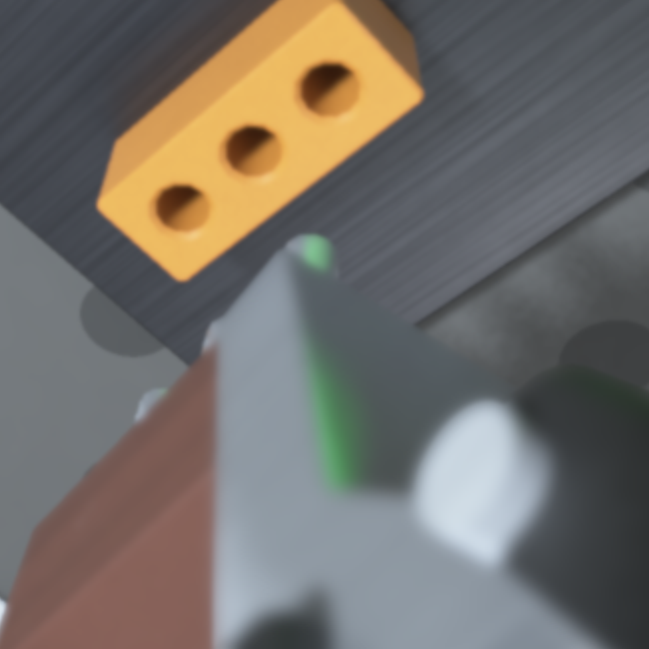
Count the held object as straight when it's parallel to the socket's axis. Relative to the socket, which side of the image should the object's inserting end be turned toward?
Left

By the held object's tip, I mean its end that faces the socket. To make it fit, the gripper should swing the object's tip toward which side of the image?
Left

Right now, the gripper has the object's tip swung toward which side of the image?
Right

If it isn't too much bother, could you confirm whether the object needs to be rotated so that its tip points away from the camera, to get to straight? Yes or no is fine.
Yes

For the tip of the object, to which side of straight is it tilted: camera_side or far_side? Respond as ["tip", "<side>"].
["tip", "camera_side"]

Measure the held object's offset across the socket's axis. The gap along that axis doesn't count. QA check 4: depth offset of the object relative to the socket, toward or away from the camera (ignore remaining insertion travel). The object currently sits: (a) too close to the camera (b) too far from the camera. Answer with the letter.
a

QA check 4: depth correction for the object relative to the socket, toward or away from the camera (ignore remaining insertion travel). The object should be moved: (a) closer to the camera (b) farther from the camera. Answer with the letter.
b

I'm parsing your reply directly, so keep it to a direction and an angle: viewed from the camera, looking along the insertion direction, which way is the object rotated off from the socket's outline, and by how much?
counterclockwise 12°

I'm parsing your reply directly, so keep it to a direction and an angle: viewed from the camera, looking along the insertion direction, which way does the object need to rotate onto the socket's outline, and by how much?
clockwise 12°

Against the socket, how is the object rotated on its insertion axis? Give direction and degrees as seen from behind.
Anticlockwise 12°
